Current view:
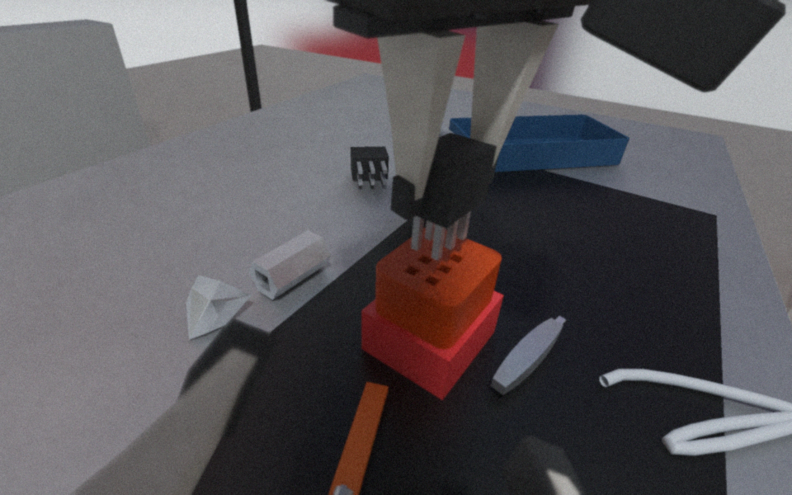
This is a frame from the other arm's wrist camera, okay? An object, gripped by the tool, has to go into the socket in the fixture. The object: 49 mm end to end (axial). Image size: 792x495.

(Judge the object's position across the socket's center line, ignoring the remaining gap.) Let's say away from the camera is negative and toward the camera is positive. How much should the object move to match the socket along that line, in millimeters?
+2 mm
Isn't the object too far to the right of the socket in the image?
Yes
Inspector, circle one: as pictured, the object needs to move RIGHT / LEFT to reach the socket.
Left
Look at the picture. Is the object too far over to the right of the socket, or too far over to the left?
right
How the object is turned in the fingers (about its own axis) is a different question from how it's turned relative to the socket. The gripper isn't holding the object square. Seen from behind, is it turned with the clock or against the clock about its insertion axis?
It's turned against the clock.
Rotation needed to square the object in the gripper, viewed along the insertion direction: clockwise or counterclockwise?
Clockwise
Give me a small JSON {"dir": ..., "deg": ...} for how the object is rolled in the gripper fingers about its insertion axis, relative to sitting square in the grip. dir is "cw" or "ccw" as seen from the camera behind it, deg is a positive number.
{"dir": "ccw", "deg": 11}
